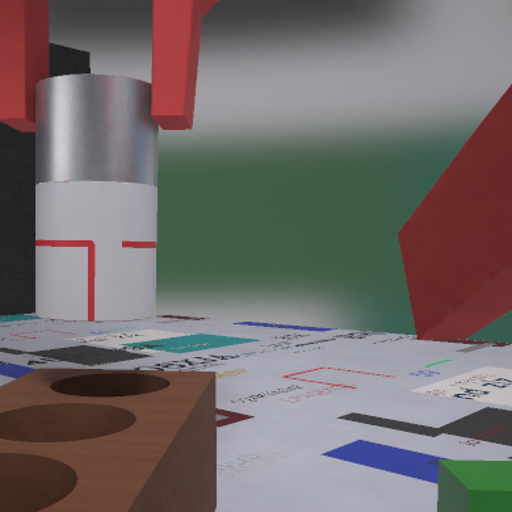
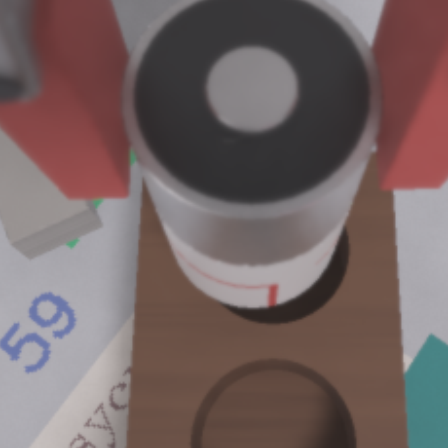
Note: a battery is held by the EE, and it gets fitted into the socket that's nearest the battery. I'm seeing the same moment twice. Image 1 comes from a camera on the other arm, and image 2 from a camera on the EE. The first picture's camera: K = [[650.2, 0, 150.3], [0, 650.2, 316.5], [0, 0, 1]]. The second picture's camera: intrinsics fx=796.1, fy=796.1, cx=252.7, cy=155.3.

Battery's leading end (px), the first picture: (96,315)
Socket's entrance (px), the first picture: (110,383)
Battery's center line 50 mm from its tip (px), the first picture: (97,131)
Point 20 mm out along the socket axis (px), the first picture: (108,312)
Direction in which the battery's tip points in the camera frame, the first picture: [-0.02, 0.99, 0.11]
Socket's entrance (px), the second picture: (273,247)
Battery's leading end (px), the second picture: (253,224)
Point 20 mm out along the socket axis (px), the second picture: (271,221)
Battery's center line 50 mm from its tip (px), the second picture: (252,125)
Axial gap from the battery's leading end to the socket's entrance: 19.2 mm
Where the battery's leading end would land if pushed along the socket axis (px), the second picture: (256,248)
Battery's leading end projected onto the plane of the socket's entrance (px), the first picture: (97,383)
